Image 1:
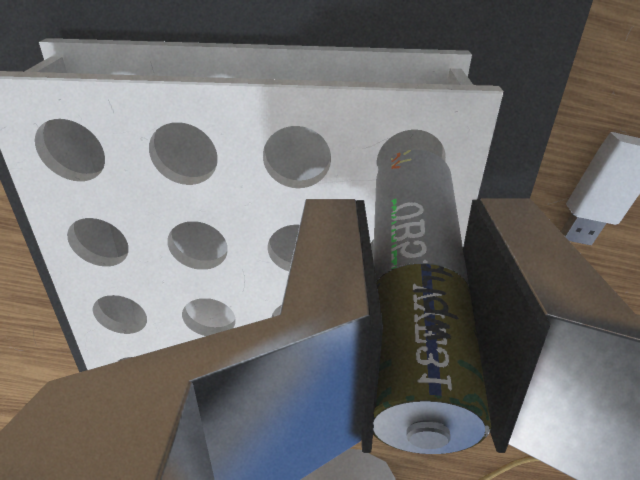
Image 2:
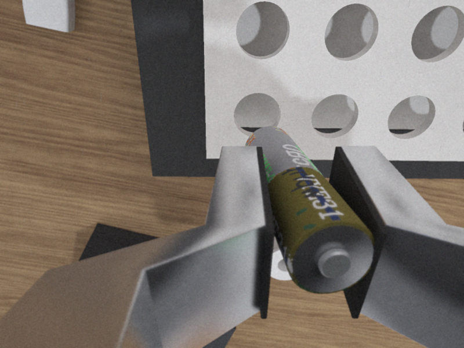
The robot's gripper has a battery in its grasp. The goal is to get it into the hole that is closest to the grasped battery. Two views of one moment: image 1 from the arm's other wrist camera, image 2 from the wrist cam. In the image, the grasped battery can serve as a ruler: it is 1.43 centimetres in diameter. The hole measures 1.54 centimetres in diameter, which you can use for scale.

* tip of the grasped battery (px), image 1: (413, 180)
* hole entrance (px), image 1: (410, 161)
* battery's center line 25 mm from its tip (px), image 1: (418, 274)
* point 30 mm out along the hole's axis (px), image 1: (432, 239)
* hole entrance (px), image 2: (257, 115)
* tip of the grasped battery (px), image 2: (268, 149)
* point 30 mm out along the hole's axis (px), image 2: (267, 160)
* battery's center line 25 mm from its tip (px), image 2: (290, 187)
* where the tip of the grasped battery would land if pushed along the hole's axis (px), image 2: (262, 127)
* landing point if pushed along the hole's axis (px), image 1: (403, 145)
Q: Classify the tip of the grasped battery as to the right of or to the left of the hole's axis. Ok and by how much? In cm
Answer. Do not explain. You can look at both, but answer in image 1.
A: 0.05 cm left
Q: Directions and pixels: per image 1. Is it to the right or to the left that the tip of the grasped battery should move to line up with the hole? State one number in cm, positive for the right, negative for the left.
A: 0.05
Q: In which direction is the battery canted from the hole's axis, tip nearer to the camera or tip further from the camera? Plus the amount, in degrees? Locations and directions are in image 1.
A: 5 deg nearer
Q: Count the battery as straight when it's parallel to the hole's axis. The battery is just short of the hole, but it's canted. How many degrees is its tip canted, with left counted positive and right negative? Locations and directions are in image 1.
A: -7°
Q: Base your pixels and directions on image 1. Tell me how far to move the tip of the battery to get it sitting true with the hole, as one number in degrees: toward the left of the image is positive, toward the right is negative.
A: 7°
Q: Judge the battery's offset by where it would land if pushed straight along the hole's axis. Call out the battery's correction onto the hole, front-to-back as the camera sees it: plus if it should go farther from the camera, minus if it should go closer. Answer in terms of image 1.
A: +4.5 mm
